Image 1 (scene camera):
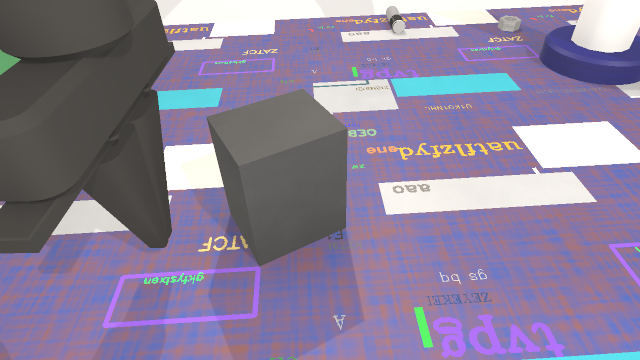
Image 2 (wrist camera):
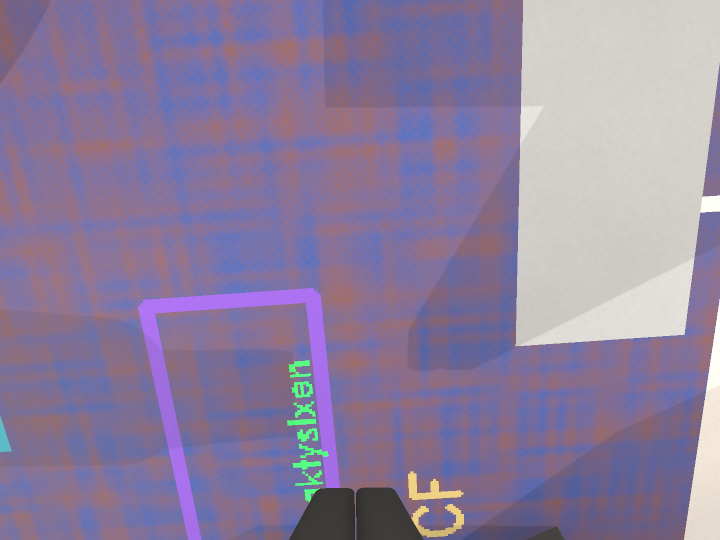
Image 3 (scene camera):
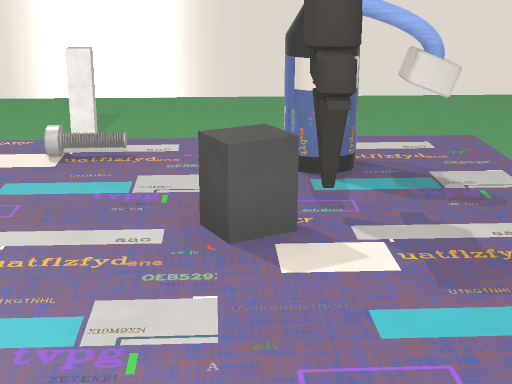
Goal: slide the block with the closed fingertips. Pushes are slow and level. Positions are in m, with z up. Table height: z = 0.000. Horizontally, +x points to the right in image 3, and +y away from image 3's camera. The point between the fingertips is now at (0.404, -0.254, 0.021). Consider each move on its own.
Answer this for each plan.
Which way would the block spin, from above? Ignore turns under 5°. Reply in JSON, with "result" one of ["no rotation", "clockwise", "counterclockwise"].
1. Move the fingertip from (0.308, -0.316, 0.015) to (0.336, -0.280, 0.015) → {"result": "clockwise"}
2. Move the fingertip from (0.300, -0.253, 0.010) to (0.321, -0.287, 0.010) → {"result": "counterclockwise"}
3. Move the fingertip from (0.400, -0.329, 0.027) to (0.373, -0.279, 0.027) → {"result": "counterclockwise"}
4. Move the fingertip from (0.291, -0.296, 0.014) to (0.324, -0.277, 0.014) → {"result": "clockwise"}
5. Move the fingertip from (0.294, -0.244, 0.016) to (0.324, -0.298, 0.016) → {"result": "counterclockwise"}
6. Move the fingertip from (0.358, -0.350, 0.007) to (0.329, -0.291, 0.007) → {"result": "clockwise"}
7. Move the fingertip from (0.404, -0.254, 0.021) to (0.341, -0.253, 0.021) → {"result": "counterclockwise"}
